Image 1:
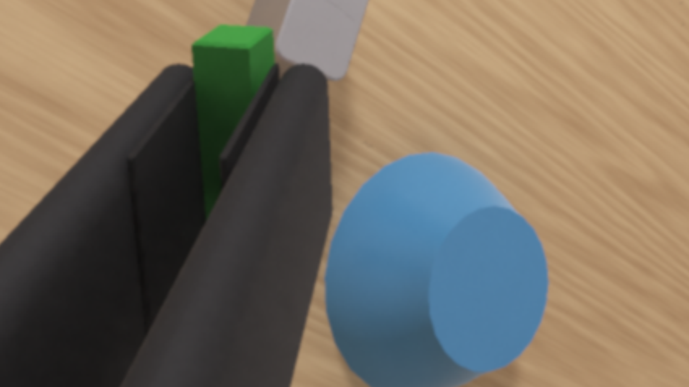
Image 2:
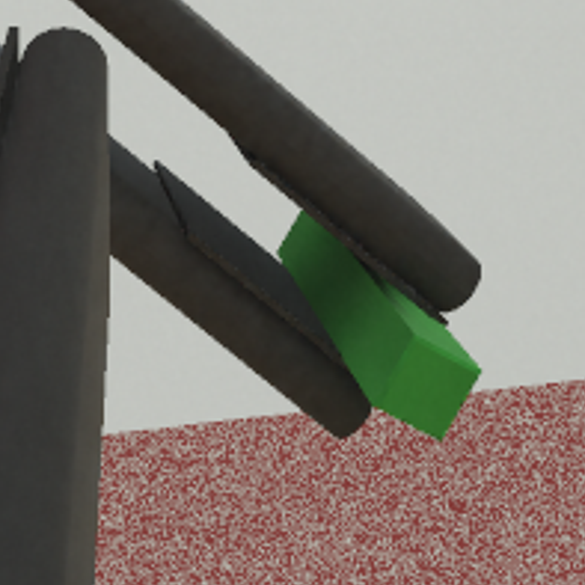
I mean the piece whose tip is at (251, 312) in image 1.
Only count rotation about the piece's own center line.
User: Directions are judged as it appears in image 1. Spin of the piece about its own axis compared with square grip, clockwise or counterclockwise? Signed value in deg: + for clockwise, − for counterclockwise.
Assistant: +11
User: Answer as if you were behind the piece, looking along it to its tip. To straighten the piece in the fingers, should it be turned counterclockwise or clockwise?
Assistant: Counterclockwise
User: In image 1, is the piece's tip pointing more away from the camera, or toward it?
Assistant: Away
